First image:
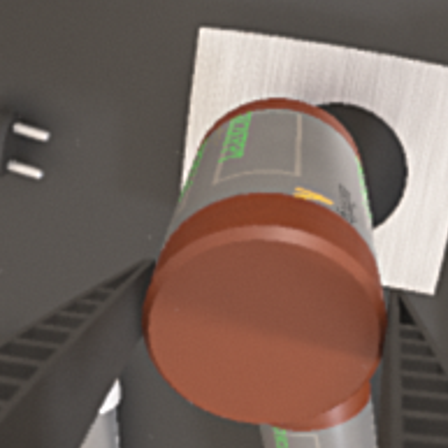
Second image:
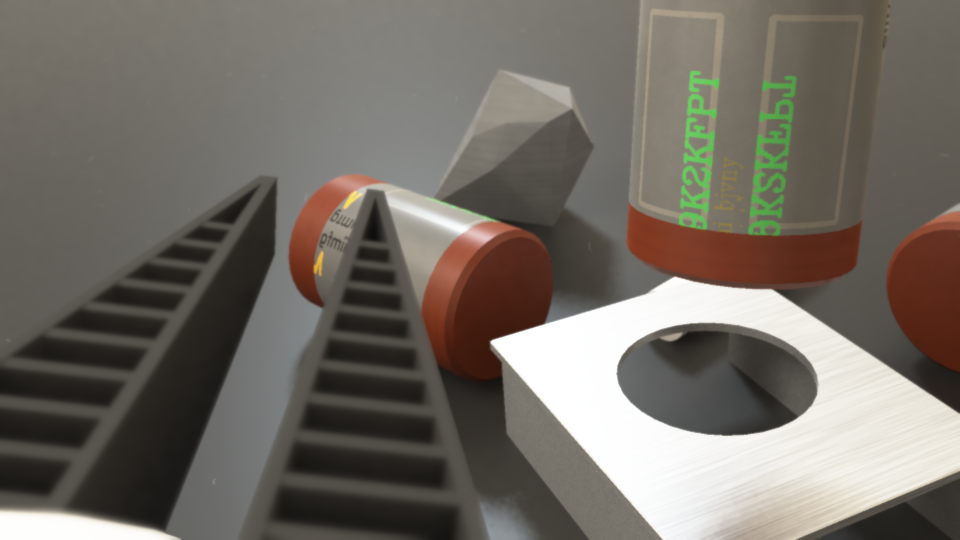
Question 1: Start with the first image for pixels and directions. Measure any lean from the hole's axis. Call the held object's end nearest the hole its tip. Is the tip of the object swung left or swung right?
It's swung left.
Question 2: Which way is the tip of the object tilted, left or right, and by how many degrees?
Left, 6.5 degrees
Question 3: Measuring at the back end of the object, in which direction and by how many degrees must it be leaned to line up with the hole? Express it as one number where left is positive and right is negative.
+6.5°
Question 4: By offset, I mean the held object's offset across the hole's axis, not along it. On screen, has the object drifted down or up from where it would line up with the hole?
Up
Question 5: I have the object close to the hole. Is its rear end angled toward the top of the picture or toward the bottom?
Bottom
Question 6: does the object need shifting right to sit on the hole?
yes
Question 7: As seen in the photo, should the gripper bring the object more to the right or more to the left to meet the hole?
It should bring it more to the right.
